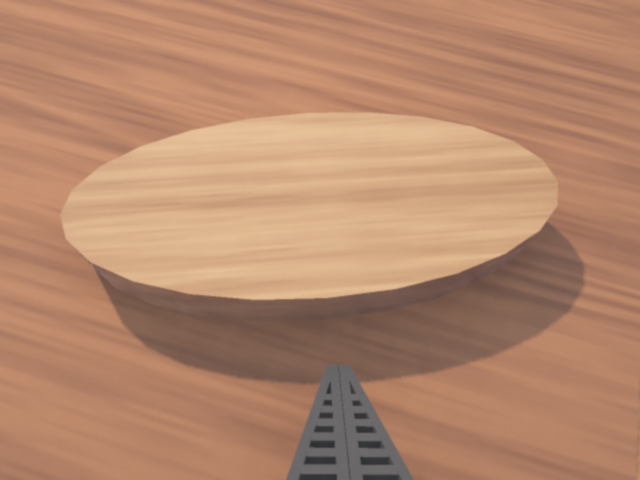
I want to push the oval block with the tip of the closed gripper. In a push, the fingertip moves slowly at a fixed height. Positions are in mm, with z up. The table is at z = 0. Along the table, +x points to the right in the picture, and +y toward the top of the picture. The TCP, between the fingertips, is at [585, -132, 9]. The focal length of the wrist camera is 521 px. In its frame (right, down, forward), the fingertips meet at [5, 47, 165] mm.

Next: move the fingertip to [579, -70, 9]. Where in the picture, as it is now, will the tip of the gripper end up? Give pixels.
[318, 213]

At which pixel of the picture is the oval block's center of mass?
[315, 214]

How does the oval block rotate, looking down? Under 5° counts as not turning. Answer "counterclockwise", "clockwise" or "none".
none
